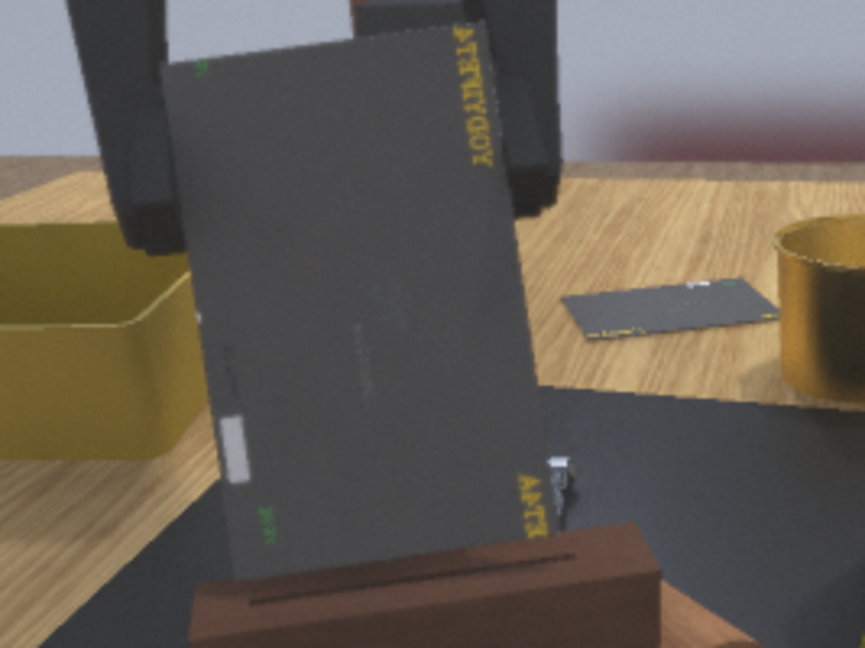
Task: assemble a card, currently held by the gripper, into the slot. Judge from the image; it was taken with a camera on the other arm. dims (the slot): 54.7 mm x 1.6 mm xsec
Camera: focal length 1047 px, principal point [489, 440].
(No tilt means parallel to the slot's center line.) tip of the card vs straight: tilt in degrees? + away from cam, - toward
-27°
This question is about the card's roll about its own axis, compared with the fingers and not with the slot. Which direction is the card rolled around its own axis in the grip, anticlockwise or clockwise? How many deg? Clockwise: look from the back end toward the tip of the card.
Clockwise, 5°
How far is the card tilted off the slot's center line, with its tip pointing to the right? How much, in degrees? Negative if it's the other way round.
2
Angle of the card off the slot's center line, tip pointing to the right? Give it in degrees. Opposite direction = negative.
2
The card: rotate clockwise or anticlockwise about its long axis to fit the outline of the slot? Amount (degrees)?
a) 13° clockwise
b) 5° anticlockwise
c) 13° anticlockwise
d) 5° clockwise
b
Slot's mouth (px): [415, 578]
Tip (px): [399, 558]
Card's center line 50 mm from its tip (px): [355, 259]
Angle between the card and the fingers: 28°
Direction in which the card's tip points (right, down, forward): [0.14, 0.99, 0.01]
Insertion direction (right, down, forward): [0.06, 0.89, 0.46]
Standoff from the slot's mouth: 3.9 mm
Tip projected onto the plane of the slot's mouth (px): [401, 577]
